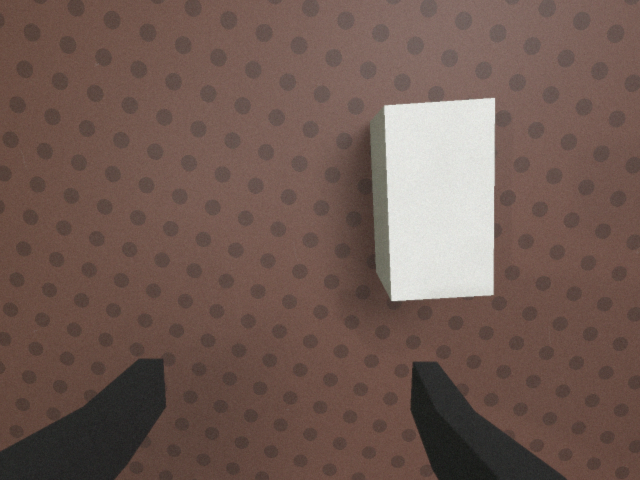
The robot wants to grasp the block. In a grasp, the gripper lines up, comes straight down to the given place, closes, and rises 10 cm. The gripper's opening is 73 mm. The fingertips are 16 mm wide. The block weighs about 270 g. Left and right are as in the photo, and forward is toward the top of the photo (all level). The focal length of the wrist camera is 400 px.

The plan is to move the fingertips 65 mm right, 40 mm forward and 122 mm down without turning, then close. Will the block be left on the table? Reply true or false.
false
